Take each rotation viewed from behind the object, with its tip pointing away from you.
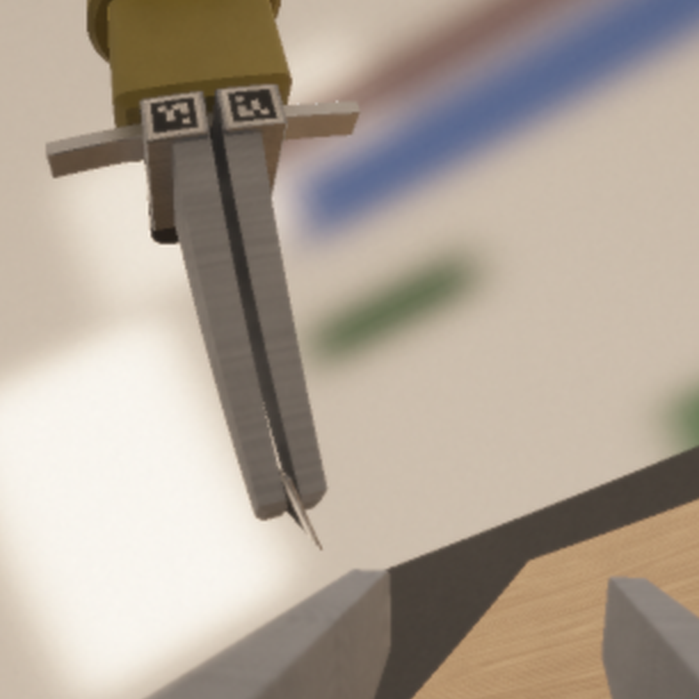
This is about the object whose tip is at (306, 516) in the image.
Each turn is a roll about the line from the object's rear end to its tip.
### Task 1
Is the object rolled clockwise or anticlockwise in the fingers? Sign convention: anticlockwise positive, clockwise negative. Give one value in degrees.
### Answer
-13
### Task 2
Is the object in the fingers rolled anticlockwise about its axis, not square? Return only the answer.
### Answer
No
